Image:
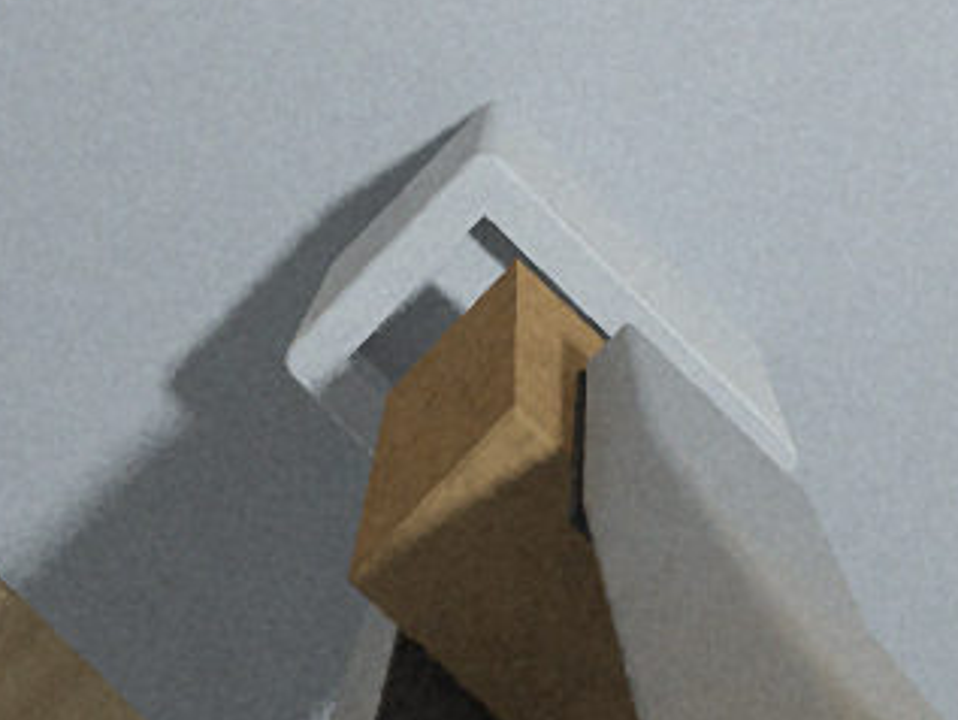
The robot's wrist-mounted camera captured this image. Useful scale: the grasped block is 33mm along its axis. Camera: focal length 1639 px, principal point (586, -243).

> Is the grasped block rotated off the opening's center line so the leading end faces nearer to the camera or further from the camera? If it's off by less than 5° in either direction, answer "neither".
neither
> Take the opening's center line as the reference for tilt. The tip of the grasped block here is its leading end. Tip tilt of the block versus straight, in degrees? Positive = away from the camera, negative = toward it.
-3°
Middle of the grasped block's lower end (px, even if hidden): (576, 442)
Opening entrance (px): (541, 410)
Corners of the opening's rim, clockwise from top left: (484, 214), (737, 459), (598, 607), (344, 361)
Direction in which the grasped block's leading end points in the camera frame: [-0.04, -0.01, 1.00]
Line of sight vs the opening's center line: 20°
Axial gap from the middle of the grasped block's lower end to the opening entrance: 8.4 mm
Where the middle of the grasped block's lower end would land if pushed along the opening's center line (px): (576, 408)
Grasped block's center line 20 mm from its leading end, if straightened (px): (579, 540)
